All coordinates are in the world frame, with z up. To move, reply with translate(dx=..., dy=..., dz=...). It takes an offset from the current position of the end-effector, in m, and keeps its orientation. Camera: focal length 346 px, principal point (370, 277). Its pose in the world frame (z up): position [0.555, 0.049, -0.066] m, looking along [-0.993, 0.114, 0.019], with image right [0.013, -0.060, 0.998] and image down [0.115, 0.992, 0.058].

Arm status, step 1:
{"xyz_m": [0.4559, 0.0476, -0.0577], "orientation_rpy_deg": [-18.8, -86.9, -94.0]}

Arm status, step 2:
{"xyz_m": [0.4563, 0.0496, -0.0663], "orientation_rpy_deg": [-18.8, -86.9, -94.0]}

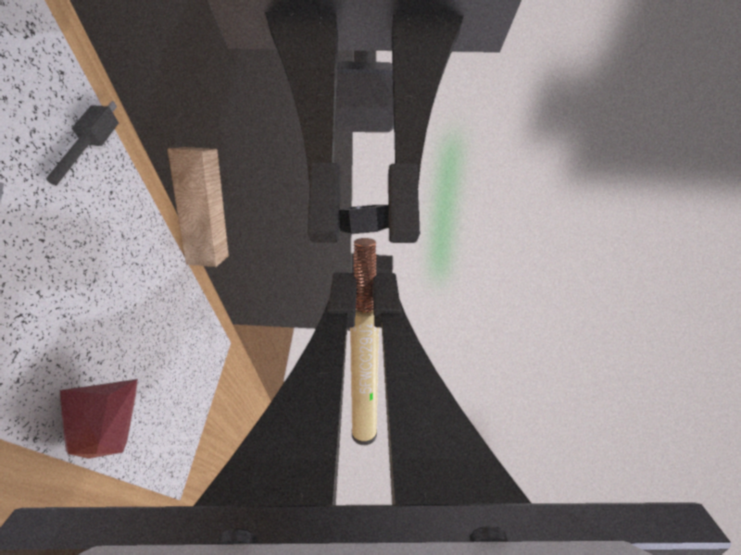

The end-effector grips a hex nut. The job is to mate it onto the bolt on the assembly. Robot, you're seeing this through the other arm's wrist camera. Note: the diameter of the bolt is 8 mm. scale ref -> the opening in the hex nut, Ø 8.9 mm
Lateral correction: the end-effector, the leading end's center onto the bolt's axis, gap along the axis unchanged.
translate(dx=-0.0117, dy=-0.0040, dz=-0.0003)
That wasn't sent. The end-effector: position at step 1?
[0.4559, 0.0476, -0.0577]
